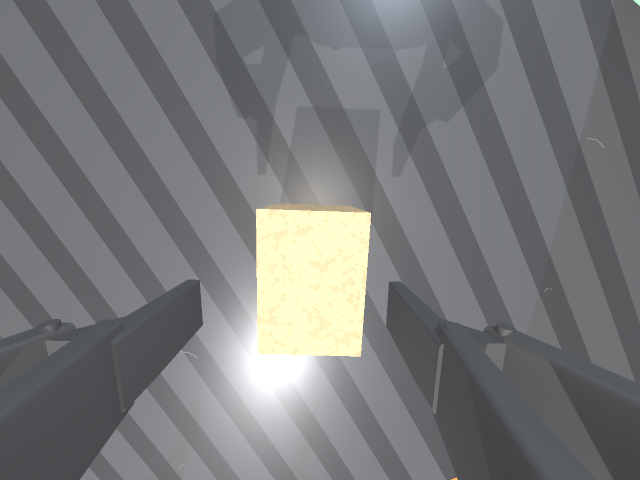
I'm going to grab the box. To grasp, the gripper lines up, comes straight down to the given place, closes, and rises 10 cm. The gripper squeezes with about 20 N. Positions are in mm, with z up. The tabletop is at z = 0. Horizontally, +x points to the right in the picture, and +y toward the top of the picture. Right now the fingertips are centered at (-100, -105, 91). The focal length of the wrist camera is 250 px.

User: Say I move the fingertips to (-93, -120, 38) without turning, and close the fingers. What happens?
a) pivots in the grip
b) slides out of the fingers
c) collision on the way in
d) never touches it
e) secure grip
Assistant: e

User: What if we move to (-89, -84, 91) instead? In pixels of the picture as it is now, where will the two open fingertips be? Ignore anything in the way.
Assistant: (220, 258) and (412, 260)

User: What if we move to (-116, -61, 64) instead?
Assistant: (187, 205) and (348, 208)

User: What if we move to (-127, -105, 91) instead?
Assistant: (144, 302) and (330, 304)

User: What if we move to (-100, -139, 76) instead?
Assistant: (219, 348) and (377, 349)

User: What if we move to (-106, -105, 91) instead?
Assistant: (189, 303) and (375, 304)

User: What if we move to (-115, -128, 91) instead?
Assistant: (173, 347) and (354, 348)

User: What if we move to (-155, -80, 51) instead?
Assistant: (137, 236) and (282, 237)

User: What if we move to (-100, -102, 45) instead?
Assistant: (233, 267) and (368, 269)
